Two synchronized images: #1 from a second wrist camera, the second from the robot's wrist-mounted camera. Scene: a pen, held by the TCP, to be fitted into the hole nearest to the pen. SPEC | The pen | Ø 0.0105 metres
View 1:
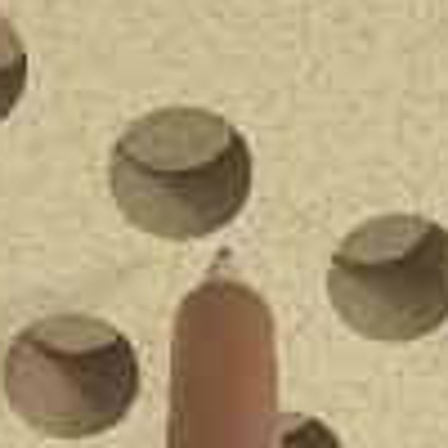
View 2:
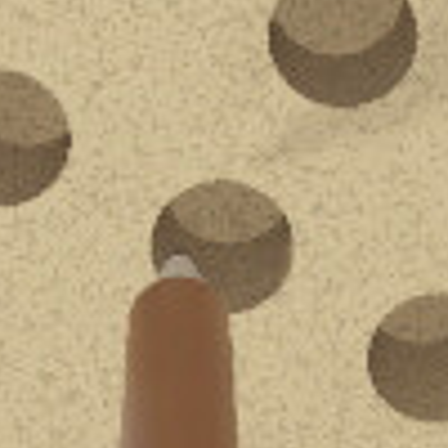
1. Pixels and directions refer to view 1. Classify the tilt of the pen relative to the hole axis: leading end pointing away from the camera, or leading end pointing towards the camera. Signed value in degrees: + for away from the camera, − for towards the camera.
1
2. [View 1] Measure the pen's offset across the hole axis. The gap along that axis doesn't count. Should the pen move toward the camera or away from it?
toward
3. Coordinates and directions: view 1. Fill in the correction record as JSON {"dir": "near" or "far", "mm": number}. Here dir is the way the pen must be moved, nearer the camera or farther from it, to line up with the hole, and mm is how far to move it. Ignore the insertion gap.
{"dir": "near", "mm": 4.9}
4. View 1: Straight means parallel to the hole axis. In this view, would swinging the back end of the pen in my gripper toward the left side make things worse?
Yes
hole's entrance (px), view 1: (180, 173)
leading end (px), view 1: (223, 251)
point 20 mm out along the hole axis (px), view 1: (185, 229)
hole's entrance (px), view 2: (222, 248)
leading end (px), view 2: (179, 251)
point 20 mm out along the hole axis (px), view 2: (217, 304)
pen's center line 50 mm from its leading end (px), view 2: (179, 429)
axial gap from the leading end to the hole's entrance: 15.0 mm
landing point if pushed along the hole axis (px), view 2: (185, 212)
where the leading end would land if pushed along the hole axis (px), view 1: (217, 208)
